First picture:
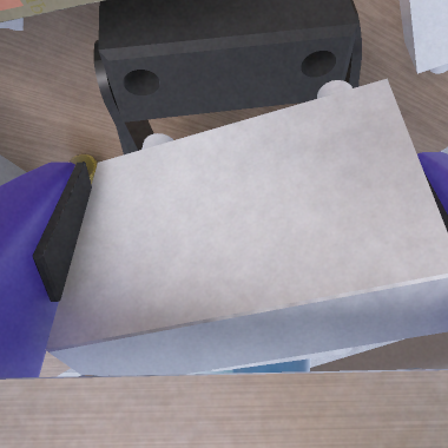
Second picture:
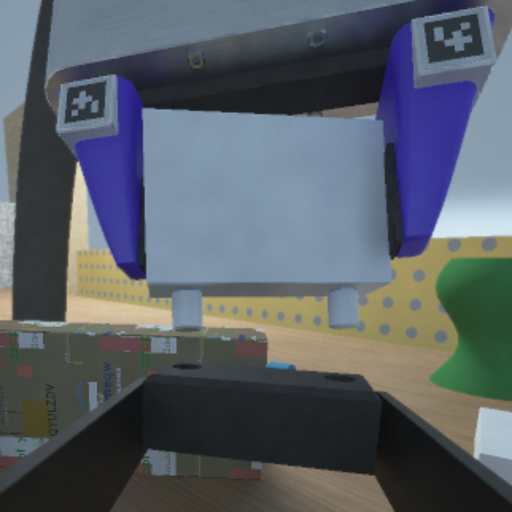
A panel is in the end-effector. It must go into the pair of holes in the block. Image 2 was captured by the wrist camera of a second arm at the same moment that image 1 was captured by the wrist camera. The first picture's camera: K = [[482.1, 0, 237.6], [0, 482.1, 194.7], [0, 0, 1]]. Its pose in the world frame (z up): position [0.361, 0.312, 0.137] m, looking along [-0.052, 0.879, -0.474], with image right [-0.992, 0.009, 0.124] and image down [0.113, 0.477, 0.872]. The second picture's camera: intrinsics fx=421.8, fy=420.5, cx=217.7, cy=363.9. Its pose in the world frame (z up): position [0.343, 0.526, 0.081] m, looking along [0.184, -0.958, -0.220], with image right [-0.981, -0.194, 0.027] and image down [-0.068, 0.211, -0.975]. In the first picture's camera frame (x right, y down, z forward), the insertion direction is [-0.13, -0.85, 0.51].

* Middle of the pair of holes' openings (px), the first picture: [231, 73]
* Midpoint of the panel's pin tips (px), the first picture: [243, 120]
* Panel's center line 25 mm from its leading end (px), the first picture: [245, 195]
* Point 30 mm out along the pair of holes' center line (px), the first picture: [247, 171]
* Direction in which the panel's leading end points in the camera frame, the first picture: [-0.01, -0.73, 0.69]
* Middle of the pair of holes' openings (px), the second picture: [260, 372]
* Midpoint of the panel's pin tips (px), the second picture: [267, 328]
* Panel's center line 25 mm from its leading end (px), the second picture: [264, 242]
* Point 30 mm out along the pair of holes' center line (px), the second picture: [267, 268]
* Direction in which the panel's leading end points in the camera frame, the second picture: [0.03, 1.00, -0.05]
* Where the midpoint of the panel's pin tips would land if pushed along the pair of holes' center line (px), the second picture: [264, 374]
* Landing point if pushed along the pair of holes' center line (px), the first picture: [236, 81]
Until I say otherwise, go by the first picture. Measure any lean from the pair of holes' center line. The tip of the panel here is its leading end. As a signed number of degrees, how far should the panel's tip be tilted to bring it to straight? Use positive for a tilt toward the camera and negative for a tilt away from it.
+13°
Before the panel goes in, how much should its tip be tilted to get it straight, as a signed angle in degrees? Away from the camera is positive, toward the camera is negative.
-13°
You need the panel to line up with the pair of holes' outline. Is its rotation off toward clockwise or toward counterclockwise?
It's off toward counterclockwise.
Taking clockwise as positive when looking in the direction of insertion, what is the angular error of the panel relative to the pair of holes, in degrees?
-18°
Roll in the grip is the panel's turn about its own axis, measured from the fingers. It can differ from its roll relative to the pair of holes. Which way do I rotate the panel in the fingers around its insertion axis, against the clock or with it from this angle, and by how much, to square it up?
With the clock, 18°
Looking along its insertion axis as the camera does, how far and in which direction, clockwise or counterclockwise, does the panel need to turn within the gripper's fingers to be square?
It needs to turn 18° clockwise in the fingers.
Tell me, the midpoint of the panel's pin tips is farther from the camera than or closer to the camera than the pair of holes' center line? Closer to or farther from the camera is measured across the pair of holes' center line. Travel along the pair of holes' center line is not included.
Farther
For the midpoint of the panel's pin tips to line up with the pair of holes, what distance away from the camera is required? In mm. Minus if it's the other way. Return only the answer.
-3.0
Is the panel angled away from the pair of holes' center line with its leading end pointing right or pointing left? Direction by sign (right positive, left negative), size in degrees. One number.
5
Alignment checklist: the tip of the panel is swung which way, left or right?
right
